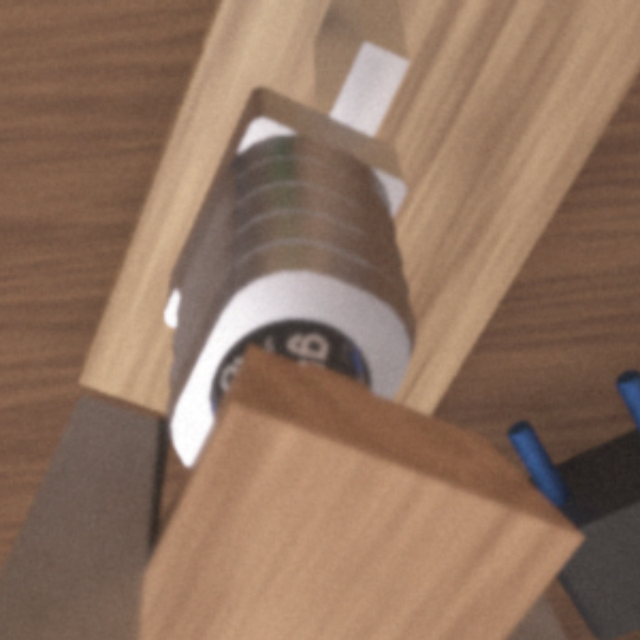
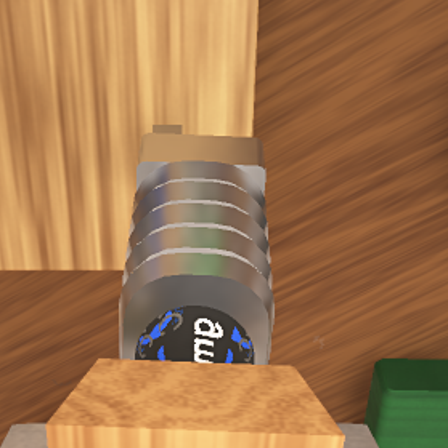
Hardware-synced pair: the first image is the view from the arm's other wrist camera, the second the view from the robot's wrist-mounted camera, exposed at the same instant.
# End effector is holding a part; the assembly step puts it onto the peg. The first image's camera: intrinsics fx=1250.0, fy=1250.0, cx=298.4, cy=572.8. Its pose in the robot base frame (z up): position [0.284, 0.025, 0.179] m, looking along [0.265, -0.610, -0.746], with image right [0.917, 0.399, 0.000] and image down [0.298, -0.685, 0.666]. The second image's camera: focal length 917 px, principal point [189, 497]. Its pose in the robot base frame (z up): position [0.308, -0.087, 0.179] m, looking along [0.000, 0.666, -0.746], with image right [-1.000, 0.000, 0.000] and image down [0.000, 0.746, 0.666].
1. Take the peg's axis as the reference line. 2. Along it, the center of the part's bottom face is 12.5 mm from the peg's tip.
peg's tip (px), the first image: [361, 105]
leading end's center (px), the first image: [280, 217]
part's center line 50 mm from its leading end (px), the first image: [295, 501]
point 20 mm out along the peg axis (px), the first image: [369, 184]
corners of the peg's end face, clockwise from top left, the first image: [364, 41], [409, 61], [359, 165], [316, 147]
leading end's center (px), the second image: [198, 216]
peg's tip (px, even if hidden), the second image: [164, 242]
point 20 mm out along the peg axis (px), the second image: [161, 305]
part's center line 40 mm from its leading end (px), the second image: [193, 387]
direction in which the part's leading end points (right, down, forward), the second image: [0.02, -0.69, 0.72]
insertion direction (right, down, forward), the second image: [0.00, -0.67, 0.75]
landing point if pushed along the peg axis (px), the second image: [198, 181]
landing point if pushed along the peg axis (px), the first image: [281, 167]

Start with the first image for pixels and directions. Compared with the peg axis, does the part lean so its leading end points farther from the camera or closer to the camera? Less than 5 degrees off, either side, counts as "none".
none

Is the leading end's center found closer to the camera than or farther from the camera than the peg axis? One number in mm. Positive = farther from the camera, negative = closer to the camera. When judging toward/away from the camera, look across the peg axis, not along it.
7

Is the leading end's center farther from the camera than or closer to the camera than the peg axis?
farther

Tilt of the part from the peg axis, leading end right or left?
left

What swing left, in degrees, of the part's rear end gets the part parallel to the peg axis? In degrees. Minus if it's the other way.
2

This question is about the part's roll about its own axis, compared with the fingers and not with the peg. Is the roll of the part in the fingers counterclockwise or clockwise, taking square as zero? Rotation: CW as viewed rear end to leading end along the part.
clockwise

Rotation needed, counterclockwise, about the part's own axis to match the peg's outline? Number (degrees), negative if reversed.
2

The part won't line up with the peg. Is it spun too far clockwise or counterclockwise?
It's spun 2° too far clockwise.

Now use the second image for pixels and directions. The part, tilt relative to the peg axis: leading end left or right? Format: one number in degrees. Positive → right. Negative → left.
1
